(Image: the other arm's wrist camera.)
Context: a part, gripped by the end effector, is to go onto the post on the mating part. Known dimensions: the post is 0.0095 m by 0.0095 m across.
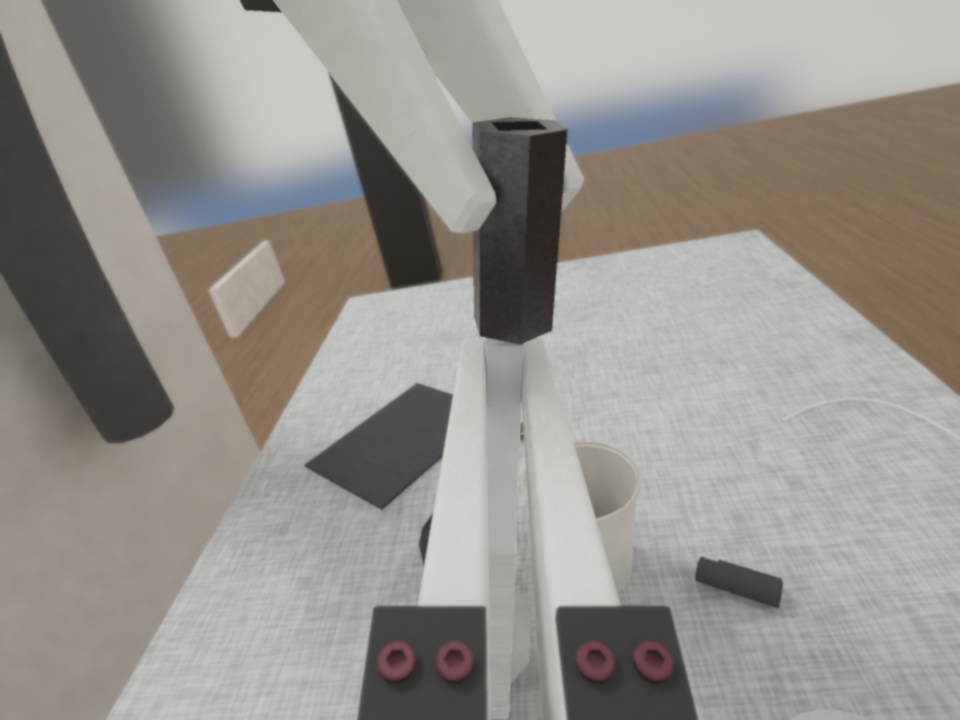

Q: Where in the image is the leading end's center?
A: [512, 324]

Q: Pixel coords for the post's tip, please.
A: [504, 336]

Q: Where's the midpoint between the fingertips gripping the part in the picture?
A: [523, 209]

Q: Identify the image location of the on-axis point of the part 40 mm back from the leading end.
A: [517, 153]

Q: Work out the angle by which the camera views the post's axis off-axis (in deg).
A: 60.3 degrees

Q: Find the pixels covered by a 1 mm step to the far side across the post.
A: 2.0

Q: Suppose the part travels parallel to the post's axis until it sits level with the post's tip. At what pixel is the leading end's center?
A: [511, 344]

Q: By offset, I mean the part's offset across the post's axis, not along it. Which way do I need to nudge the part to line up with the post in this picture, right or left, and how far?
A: Left, 1.8 mm

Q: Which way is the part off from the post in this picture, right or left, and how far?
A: Right, 1.8 mm

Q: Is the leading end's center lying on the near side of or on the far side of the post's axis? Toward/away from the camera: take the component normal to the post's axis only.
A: near side

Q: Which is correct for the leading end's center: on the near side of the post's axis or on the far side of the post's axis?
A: near side

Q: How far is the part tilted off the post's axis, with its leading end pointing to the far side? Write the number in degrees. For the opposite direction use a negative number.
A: 0.0

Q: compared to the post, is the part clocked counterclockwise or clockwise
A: counterclockwise

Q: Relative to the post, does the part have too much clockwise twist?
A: No.
